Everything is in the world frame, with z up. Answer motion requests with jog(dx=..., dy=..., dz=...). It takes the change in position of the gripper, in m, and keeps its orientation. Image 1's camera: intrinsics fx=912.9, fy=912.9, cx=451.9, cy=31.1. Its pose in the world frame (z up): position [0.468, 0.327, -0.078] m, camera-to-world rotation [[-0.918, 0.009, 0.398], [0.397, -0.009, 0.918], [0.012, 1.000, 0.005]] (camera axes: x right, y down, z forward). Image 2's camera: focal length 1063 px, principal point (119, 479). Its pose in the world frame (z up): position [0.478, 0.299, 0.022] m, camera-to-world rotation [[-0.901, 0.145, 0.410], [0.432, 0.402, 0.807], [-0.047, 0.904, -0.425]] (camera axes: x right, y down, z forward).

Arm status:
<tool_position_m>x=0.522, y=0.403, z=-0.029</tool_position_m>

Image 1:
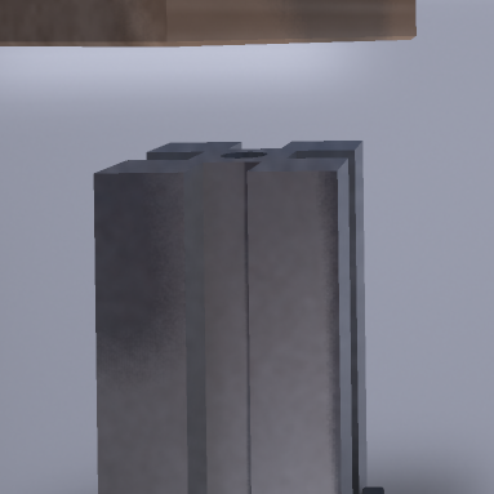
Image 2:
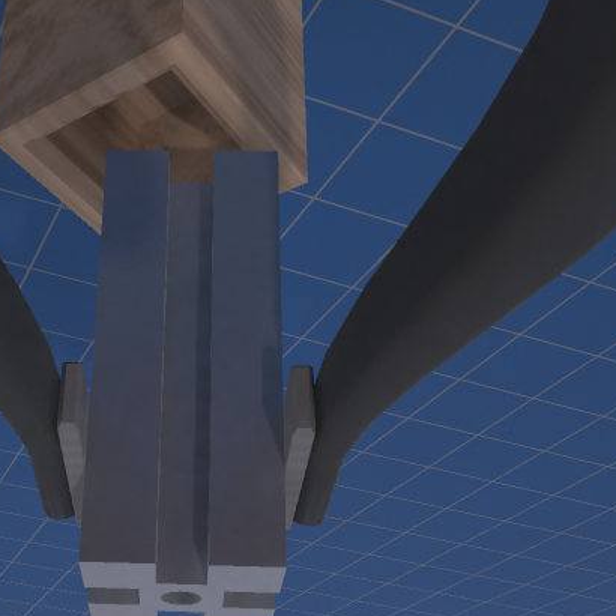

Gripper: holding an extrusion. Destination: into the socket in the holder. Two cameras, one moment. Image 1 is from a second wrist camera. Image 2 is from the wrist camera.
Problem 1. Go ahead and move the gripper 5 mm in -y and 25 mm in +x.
jog(dx=0.025, dy=-0.005, dz=0.000)
